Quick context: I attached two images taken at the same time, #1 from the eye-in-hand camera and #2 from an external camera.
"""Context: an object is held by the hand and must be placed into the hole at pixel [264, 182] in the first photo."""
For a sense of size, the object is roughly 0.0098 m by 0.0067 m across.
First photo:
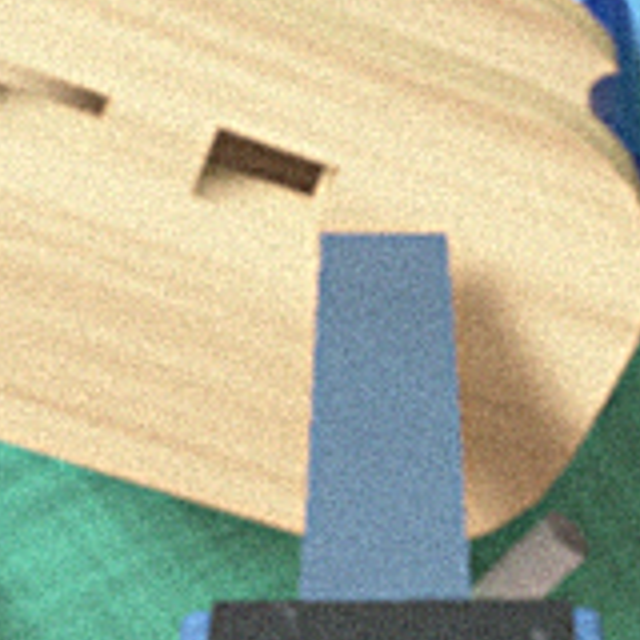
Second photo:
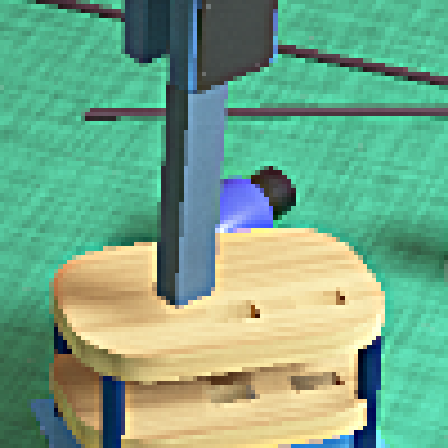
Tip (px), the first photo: [383, 270]
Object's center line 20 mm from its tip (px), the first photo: [384, 411]
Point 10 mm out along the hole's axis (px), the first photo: [254, 252]
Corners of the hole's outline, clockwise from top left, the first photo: [217, 124], [340, 168], [309, 237], [188, 196]
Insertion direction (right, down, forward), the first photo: [0.01, -0.56, 0.83]
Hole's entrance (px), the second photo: [233, 311]
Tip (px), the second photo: [184, 293]
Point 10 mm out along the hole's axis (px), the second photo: [234, 268]
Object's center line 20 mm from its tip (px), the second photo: [189, 209]
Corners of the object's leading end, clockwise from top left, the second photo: [155, 293], [192, 277], [213, 292], [175, 308]
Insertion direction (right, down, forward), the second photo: [0.00, 0.85, 0.52]
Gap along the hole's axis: 5.7 mm
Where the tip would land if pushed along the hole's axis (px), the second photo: [183, 317]
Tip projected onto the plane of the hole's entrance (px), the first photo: [385, 230]
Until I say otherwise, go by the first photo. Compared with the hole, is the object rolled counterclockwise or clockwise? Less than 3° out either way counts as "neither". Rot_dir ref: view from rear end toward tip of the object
Counterclockwise
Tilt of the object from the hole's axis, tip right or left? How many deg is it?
1.1° left
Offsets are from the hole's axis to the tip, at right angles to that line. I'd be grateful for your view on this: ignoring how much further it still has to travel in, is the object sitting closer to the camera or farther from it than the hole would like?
farther
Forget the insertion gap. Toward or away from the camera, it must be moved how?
Toward the camera
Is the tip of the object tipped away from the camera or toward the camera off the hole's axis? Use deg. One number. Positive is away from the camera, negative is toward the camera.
4.9
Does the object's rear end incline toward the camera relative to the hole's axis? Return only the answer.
Yes
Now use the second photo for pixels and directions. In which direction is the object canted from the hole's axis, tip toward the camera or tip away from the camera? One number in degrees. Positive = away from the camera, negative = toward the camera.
4.7
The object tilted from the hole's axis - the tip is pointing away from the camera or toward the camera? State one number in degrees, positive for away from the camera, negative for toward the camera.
4.7
